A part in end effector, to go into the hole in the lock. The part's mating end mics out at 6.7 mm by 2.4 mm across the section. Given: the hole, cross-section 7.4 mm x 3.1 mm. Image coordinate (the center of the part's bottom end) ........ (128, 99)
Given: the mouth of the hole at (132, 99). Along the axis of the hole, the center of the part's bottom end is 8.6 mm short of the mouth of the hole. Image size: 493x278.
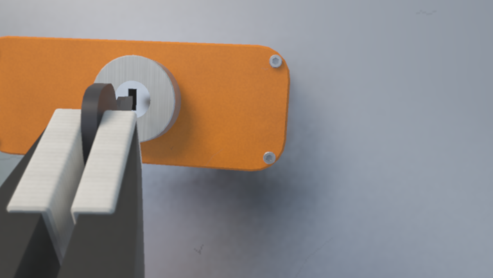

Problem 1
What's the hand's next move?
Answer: Swing the part's back end 11° toward the top of the picture and 10° further from the camera, pivoting on its tip. Shift the part 1.9 mm further from the camera. Then guide it straight in.
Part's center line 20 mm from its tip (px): (115, 113)
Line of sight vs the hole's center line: 20°
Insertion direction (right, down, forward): [0.12, -0.13, 0.98]
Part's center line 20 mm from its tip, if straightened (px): (102, 98)
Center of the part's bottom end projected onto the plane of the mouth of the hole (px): (137, 99)
